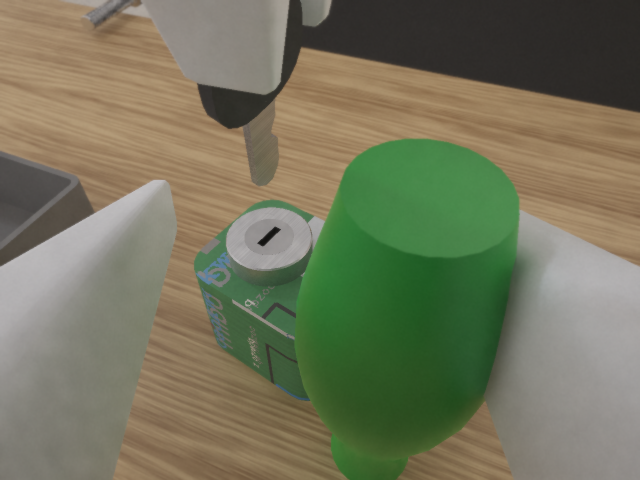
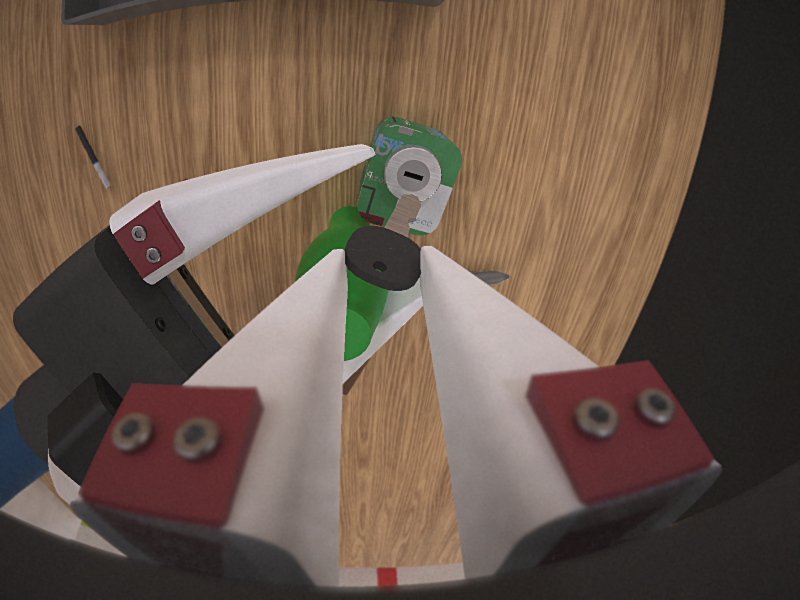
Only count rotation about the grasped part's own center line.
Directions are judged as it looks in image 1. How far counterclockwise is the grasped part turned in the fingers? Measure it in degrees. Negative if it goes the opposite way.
-18.5
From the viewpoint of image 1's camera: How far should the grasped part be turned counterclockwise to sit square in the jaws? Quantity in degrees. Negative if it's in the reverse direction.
18.5
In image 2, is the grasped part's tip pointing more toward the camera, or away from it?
away
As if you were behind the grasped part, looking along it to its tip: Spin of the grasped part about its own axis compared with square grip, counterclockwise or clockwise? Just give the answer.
clockwise
